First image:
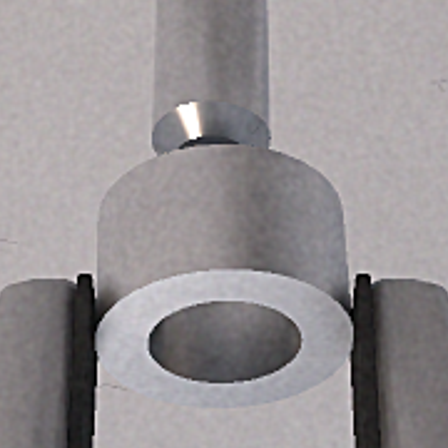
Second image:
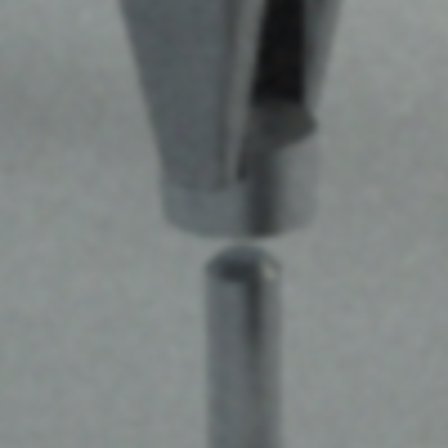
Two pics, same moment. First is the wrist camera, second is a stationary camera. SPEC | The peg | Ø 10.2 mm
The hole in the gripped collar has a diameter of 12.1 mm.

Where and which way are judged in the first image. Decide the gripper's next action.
Move the gripped collar 0.8 mm left. Then push it straight on.
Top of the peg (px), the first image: [210, 158]
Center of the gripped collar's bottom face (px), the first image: [220, 219]
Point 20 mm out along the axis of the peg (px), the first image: [209, 362]
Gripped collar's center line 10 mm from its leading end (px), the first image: [223, 321]
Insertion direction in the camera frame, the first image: [0.00, -0.84, 0.54]
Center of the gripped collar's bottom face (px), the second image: [238, 210]
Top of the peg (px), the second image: [243, 253]
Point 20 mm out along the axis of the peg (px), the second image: [241, 107]
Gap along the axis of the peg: 6.2 mm
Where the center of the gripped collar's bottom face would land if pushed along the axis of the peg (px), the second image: [239, 255]
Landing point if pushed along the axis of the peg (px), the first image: [220, 160]

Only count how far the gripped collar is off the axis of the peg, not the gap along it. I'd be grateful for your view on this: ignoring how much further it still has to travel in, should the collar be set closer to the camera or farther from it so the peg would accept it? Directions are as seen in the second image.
farther

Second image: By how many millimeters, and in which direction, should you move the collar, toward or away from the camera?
0.7 mm away from the camera
